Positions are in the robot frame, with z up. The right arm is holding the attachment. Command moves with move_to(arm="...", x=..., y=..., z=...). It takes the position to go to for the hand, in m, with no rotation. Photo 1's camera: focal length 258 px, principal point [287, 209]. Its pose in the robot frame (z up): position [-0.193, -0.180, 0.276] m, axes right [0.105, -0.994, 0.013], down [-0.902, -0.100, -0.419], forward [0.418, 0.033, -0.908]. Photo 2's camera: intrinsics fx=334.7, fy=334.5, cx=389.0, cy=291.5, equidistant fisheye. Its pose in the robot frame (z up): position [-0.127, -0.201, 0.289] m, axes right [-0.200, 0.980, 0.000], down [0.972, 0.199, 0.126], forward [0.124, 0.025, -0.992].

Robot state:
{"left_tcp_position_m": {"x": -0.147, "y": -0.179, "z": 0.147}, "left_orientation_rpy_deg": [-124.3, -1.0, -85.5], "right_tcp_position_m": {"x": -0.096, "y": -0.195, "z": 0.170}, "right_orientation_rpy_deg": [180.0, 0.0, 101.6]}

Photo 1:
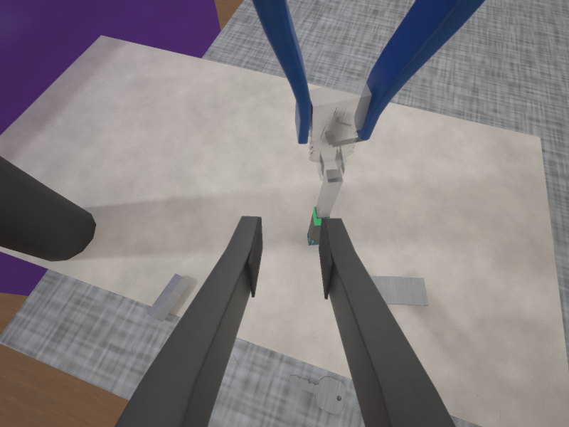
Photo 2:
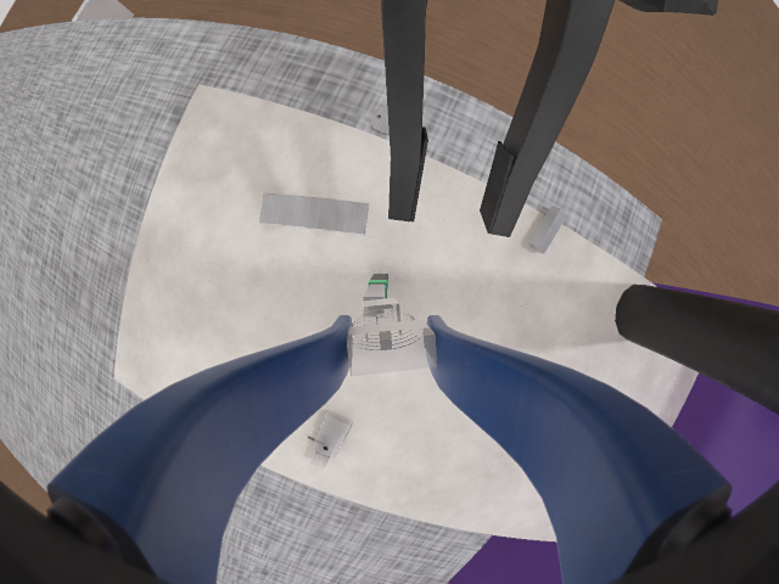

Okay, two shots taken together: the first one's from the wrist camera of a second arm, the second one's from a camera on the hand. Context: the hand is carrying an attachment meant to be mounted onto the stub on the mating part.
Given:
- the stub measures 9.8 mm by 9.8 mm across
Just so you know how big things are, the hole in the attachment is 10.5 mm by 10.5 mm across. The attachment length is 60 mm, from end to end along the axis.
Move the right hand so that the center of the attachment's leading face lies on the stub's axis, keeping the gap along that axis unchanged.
move_to(arm="right", x=-0.099, y=-0.199, z=0.170)

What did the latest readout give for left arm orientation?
[-124.3, -1.0, -85.5]

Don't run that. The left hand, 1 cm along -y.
move_to(arm="left", x=-0.147, y=-0.189, z=0.147)
